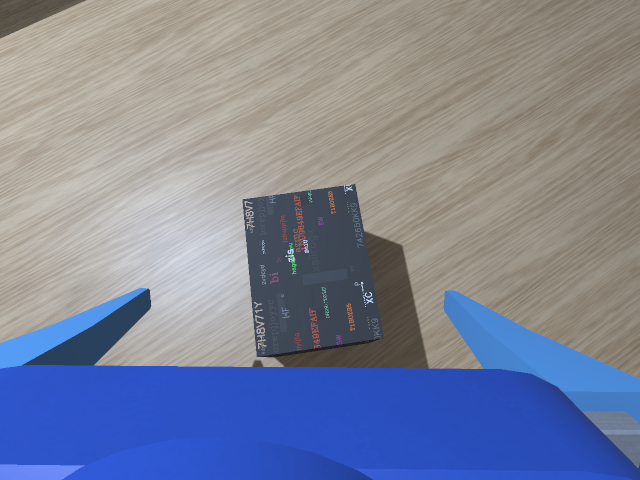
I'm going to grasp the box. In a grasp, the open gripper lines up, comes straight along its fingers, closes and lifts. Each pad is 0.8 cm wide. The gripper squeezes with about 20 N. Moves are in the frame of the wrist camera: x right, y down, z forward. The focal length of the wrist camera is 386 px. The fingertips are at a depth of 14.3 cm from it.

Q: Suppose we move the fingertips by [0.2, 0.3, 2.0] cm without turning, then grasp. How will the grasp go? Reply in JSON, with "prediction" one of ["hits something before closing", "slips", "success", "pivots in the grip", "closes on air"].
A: {"prediction": "success"}
